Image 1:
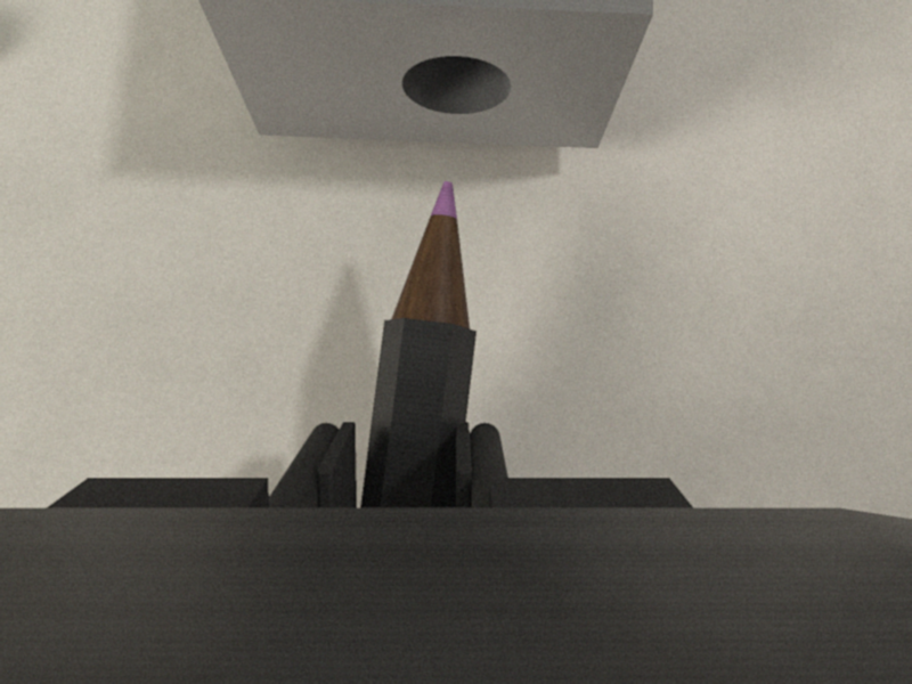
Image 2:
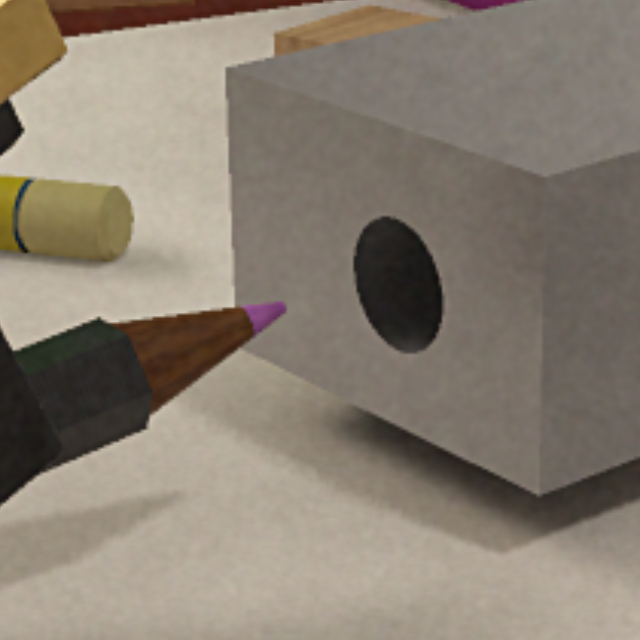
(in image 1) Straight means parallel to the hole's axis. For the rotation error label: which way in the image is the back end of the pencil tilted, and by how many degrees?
Left, 5°

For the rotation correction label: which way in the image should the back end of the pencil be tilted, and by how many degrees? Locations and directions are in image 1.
Right, 5°

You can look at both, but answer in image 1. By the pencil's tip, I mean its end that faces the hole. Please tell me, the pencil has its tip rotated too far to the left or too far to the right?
Too far to the right.

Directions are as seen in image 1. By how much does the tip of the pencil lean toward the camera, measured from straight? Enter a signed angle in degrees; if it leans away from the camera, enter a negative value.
8°

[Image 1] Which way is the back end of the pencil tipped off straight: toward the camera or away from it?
The back end is tipped away from the camera.

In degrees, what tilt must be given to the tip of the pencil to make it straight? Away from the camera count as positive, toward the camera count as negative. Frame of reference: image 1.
+8°

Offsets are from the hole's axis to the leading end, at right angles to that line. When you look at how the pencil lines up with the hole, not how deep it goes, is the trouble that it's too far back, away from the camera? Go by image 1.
No

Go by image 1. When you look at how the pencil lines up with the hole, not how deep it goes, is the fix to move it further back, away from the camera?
Yes

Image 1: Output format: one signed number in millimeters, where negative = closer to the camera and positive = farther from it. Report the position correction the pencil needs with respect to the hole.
1.0
